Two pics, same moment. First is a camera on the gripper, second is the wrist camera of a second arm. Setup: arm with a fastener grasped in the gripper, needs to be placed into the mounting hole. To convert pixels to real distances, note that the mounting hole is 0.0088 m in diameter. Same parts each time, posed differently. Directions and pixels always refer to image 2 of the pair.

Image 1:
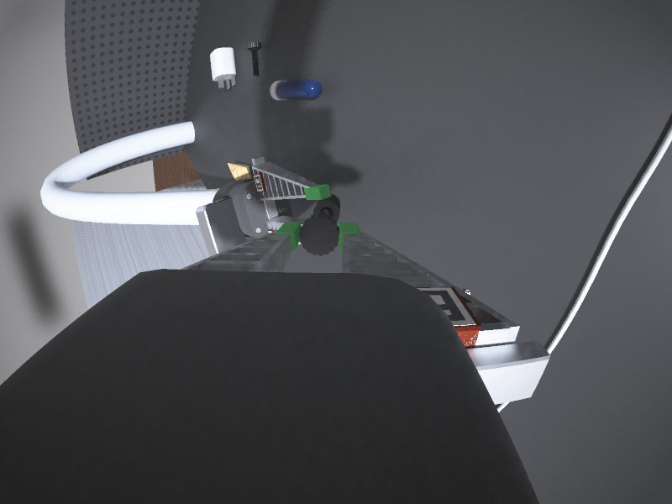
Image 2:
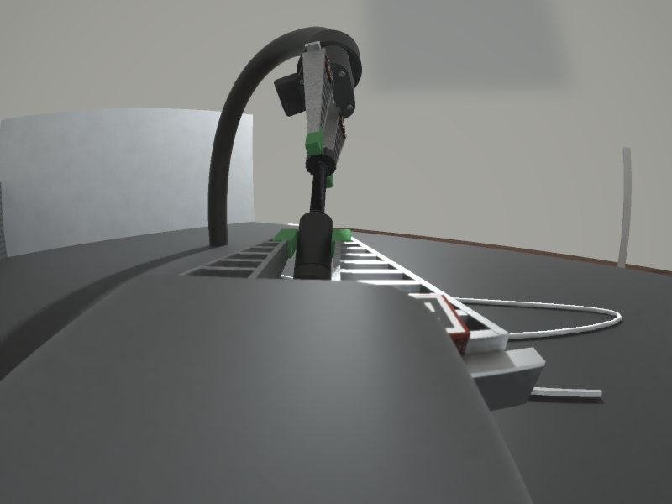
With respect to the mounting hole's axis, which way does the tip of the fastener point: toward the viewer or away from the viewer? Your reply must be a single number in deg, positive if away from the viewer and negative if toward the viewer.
0
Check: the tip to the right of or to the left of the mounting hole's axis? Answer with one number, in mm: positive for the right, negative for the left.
0
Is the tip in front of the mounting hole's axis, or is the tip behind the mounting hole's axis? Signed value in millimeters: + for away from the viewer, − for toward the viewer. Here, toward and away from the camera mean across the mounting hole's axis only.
0
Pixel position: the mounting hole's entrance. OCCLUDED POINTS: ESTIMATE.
(316, 222)
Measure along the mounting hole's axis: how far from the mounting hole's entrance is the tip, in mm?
5 mm

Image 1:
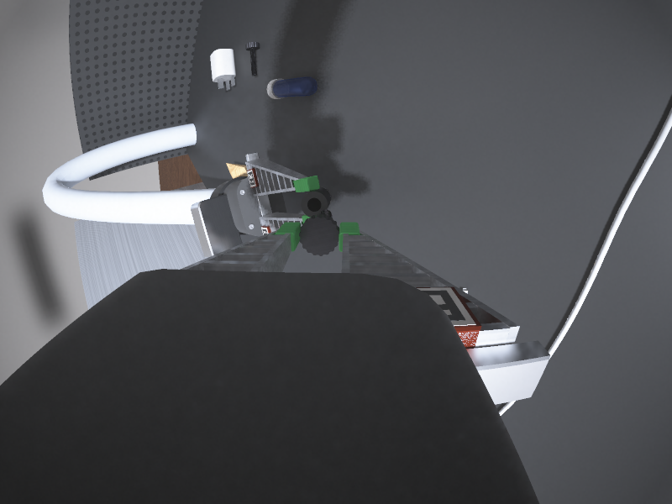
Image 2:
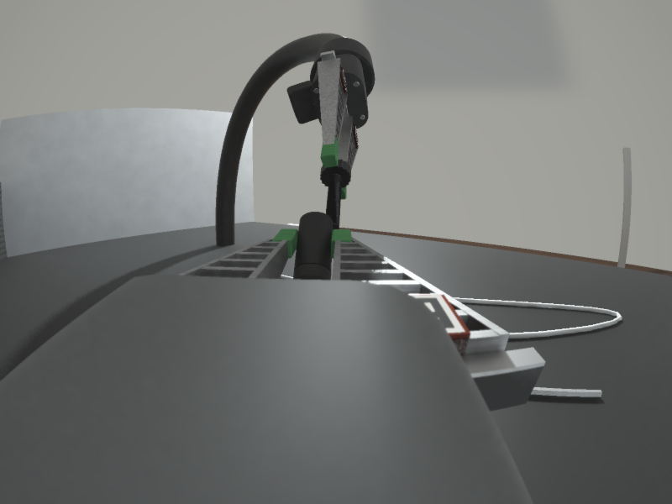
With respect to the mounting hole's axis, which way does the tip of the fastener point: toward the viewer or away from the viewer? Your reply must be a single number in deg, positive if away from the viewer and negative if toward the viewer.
-1
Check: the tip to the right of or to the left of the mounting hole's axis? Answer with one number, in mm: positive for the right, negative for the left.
8
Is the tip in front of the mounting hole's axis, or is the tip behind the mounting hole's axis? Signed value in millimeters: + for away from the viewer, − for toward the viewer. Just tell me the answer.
5
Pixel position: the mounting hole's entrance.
(316, 222)
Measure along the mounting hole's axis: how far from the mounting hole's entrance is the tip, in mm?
1 mm
